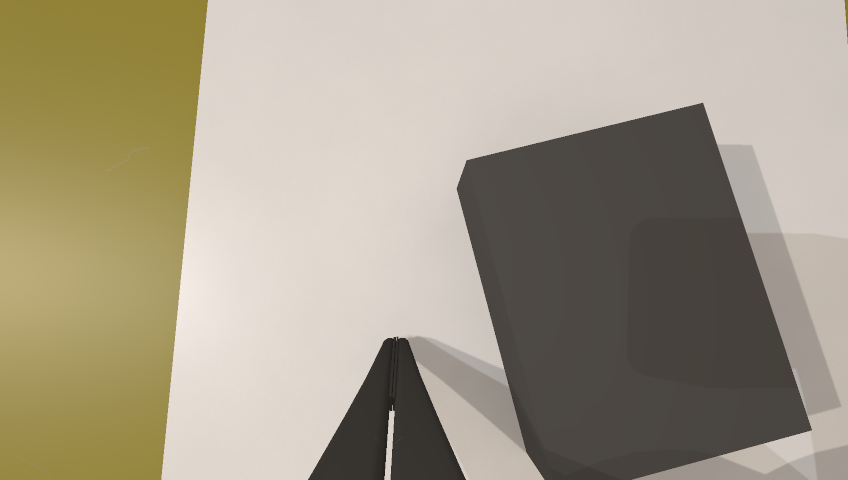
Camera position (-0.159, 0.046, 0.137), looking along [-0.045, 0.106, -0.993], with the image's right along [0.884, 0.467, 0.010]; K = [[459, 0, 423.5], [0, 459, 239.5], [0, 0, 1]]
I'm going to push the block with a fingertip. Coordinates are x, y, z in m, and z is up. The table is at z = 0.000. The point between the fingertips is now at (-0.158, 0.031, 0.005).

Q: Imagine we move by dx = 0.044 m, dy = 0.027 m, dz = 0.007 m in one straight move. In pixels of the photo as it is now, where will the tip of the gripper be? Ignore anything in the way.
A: (586, 334)

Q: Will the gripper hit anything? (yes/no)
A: yes
